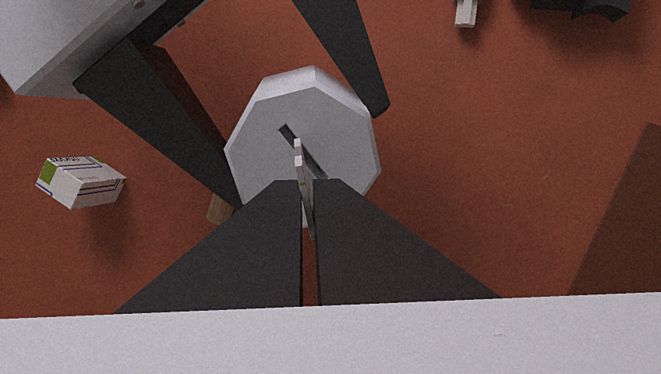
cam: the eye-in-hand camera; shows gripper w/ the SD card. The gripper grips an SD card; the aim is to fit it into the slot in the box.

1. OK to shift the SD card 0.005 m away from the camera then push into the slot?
Not yet. That move goes the wrong way. Tilt the SD card's rear end 2.1° left and 2.2° away from the camera, pivoting on its leading end. Turn it 26.0° counterclockwise, as seen from its rear end. Shift the SD card 0.005 m toward the camera. Then slide it straight in.
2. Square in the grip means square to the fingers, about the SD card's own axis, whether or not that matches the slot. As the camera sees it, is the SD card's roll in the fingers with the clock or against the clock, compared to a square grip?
against the clock
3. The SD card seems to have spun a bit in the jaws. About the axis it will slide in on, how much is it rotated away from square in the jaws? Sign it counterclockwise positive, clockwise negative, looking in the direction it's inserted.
9.5°
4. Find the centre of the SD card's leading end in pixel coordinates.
(303, 170)
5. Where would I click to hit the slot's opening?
(303, 154)
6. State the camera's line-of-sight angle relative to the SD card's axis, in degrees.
17.9°
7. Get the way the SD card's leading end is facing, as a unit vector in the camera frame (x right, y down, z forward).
[-0.08, -0.35, 0.93]
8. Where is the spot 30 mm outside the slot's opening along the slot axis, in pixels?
(302, 186)
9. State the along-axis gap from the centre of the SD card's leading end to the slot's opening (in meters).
0.002 m
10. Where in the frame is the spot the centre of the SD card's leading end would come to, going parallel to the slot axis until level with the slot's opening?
(303, 168)
